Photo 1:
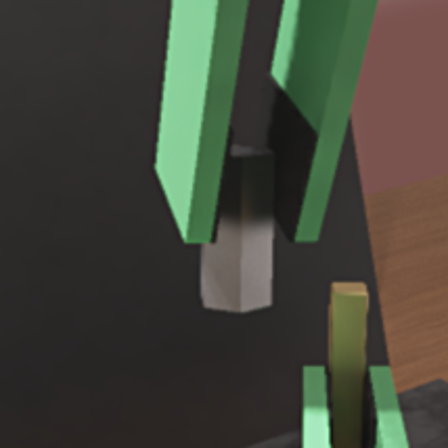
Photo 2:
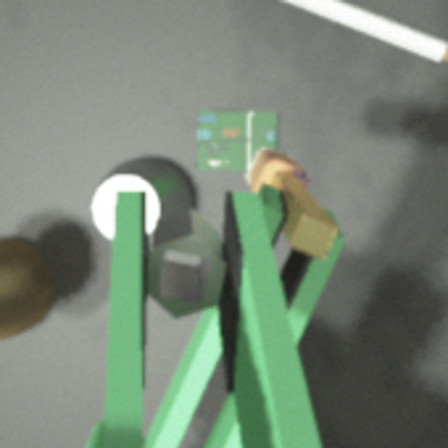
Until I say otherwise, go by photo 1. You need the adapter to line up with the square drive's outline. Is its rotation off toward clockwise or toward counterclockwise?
It's off toward counterclockwise.

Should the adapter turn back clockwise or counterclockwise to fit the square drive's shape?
clockwise

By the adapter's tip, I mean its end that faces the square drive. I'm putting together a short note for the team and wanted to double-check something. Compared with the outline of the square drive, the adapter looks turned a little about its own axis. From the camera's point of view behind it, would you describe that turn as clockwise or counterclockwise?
Counterclockwise

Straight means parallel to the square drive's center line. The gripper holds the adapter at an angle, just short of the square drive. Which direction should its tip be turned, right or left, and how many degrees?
Right, 1.9 degrees

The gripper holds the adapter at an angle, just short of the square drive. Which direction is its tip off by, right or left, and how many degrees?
Left, 1.9 degrees

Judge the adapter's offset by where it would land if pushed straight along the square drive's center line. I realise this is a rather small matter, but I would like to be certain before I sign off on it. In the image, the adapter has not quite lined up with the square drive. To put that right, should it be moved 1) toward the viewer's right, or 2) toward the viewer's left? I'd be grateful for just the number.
1

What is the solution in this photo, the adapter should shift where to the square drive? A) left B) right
B

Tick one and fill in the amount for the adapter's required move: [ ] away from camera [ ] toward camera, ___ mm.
Away from camera, 10 mm

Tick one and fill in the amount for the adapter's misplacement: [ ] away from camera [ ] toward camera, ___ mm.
Toward camera, 10 mm
